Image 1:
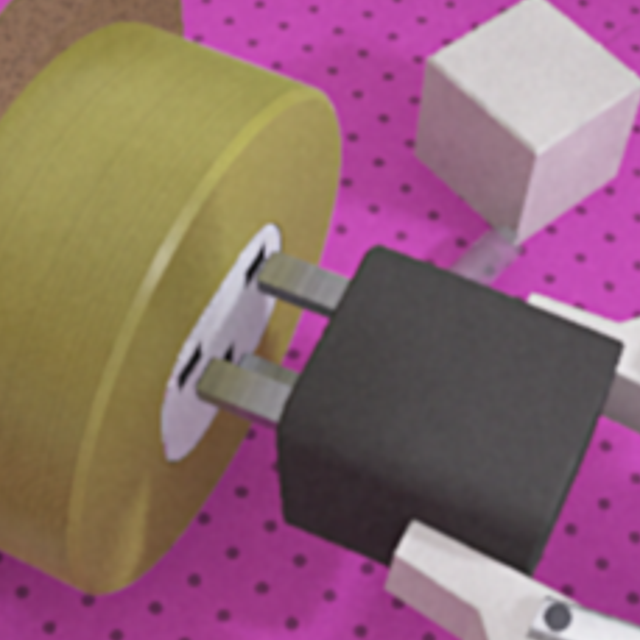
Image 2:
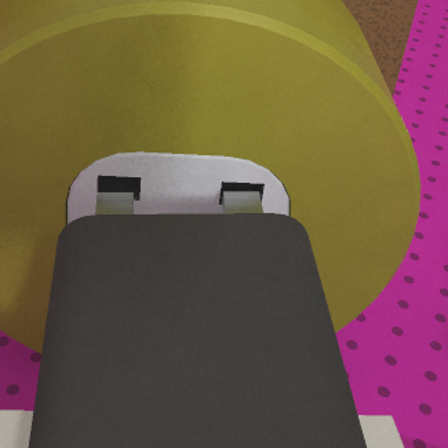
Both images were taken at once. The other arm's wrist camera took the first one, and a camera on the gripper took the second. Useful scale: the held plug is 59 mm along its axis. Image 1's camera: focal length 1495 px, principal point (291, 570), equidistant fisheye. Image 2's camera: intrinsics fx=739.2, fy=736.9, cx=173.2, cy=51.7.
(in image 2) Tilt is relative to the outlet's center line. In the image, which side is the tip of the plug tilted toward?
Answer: Left
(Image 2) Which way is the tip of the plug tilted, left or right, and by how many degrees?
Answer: Left, 2 degrees
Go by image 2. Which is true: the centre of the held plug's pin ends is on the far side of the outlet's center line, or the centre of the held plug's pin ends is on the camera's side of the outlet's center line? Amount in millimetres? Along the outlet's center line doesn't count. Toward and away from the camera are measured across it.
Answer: Camera's side, 0.1 mm
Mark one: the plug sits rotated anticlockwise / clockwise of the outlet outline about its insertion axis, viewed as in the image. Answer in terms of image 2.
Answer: anticlockwise
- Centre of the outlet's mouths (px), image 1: (224, 345)
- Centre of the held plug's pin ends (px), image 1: (237, 350)
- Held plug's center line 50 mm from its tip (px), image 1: (515, 464)
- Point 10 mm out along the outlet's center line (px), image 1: (277, 368)
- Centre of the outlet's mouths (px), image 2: (176, 230)
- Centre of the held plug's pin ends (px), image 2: (176, 239)
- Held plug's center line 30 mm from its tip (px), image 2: (184, 383)
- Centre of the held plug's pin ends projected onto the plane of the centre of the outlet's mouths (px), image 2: (176, 229)
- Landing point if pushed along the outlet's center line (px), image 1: (224, 344)
